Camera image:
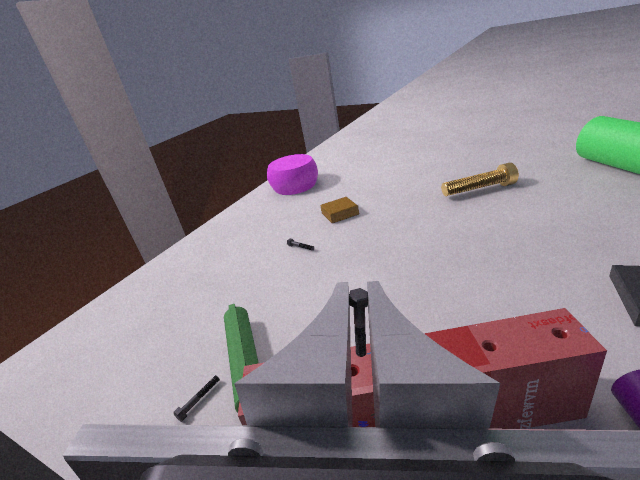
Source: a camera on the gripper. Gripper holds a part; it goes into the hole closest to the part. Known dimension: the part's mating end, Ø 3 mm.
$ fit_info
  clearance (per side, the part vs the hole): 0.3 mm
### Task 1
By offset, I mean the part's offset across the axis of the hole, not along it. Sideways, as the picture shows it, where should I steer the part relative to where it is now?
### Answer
Further left
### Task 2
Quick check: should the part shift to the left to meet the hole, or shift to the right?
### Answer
It should shift to the left.
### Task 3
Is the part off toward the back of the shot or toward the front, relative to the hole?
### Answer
Toward the front
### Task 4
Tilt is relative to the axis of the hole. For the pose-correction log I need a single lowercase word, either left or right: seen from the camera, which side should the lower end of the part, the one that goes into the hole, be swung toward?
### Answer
right
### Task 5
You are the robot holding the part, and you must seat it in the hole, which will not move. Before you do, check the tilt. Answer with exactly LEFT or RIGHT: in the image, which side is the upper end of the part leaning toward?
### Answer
RIGHT
